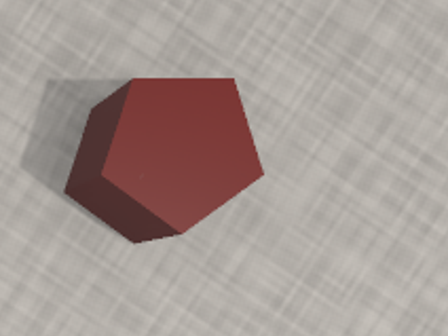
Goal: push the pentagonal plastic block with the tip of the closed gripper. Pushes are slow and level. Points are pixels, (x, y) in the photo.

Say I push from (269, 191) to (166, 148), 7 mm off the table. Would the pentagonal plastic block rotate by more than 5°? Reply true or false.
true
